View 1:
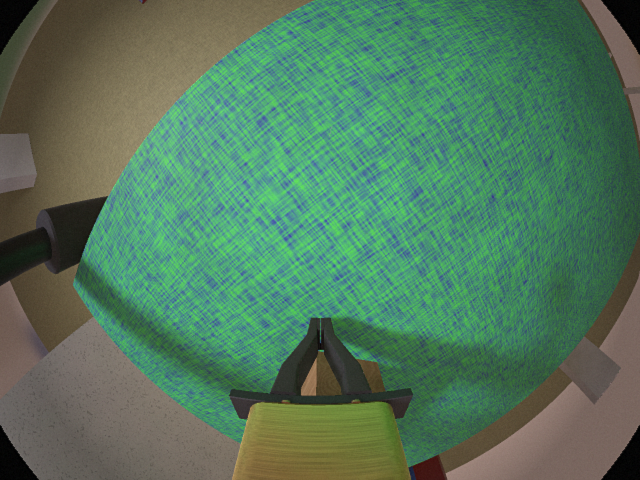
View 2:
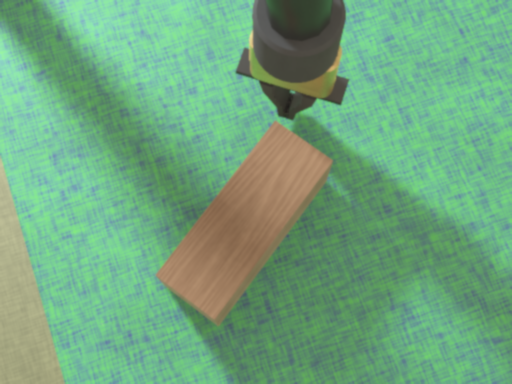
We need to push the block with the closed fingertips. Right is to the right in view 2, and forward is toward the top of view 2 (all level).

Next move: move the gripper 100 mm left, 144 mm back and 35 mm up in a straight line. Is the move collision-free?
No.
